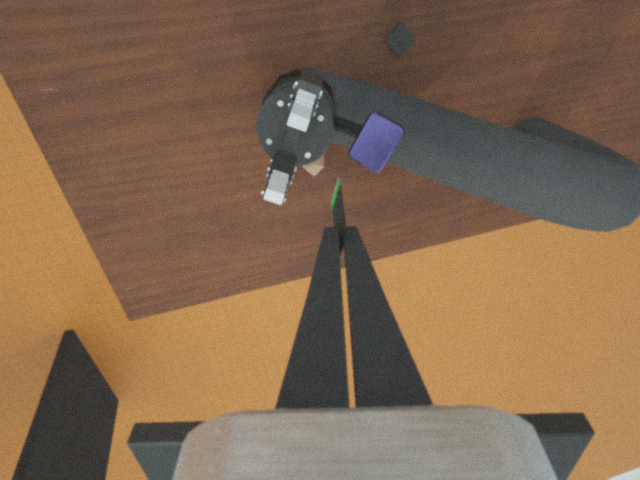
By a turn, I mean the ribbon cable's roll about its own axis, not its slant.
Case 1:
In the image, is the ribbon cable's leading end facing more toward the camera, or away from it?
away

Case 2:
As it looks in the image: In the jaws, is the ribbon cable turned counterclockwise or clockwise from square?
clockwise
